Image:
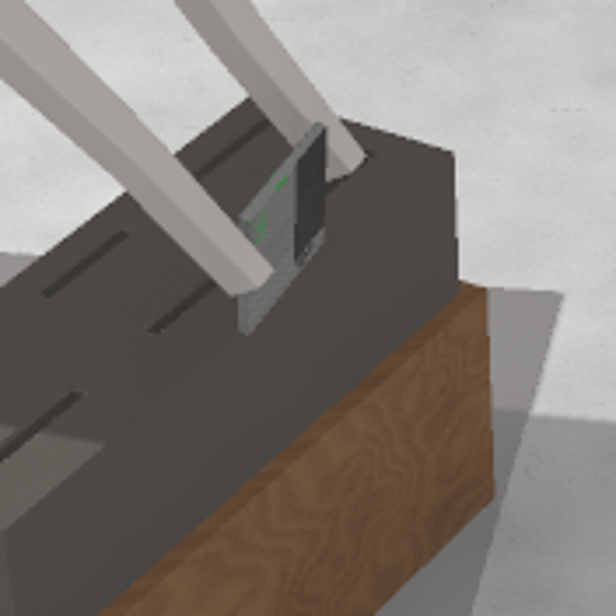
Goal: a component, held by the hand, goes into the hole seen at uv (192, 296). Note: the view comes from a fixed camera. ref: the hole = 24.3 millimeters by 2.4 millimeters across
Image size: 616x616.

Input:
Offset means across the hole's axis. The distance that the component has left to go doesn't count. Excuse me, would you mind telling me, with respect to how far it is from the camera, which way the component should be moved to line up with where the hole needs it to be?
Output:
Farther from the camera

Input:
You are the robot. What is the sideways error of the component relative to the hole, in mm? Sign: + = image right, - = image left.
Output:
+15.5 mm

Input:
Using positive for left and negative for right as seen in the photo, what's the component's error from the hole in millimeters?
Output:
-15.5 mm

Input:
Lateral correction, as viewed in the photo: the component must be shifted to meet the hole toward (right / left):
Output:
Left

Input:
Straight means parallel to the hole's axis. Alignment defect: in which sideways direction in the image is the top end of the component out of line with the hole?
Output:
Right

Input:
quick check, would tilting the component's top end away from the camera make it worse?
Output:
no

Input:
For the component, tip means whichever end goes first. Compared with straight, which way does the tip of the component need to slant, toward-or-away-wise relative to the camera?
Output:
Toward the camera
